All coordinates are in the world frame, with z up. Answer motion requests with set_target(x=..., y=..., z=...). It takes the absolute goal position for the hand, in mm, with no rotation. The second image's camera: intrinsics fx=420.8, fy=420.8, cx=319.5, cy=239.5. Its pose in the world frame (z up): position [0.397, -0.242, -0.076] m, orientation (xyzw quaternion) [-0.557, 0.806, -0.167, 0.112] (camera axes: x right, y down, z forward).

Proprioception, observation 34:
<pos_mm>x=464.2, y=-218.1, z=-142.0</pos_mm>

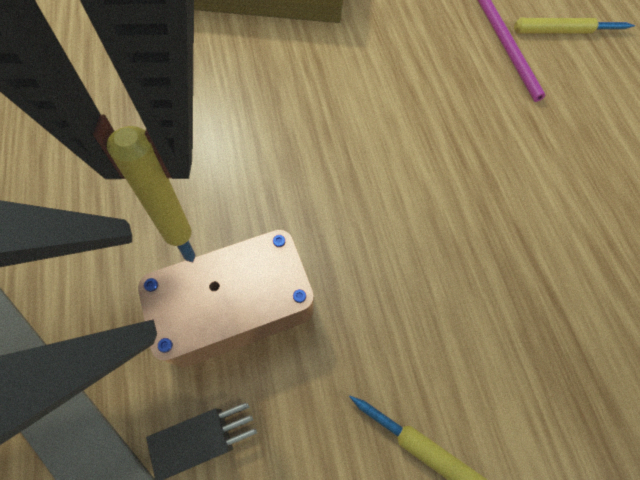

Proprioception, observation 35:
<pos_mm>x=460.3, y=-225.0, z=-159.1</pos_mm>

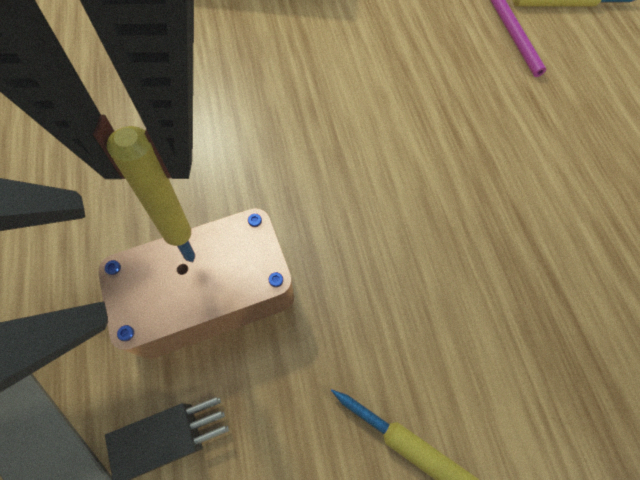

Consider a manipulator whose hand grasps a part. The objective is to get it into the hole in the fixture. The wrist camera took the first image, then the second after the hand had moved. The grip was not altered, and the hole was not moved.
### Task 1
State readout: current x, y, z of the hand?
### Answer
x=460.3, y=-225.0, z=-159.1

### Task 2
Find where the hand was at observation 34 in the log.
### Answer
x=464.2, y=-218.1, z=-142.0
